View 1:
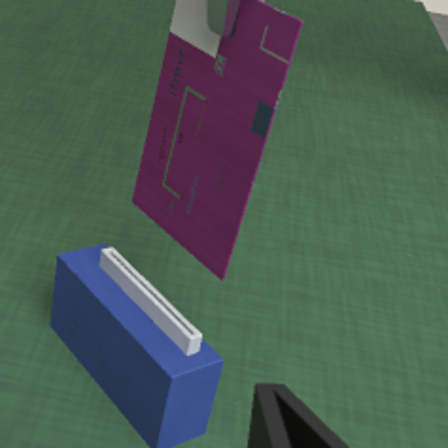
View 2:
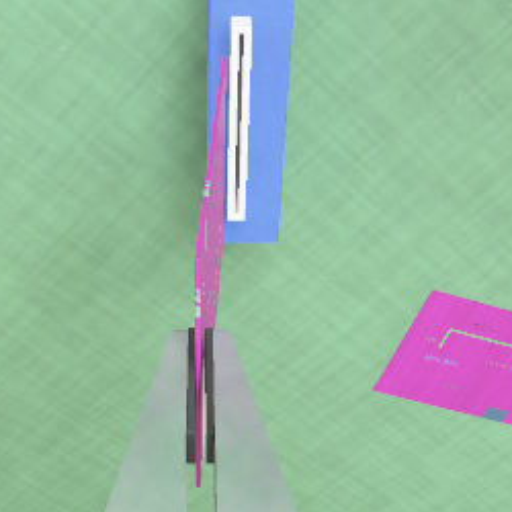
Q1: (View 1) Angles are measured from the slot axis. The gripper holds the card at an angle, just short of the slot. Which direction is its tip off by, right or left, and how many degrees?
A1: Left, 3.0 degrees

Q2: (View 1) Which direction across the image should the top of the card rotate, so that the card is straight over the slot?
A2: Left

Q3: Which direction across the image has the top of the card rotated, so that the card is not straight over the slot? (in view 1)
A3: Right

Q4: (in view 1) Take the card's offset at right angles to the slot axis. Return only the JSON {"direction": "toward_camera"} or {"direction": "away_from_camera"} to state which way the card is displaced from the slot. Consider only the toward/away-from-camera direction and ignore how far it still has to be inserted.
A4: {"direction": "away_from_camera"}

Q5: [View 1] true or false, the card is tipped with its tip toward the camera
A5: true

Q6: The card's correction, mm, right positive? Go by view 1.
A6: -5.6 mm
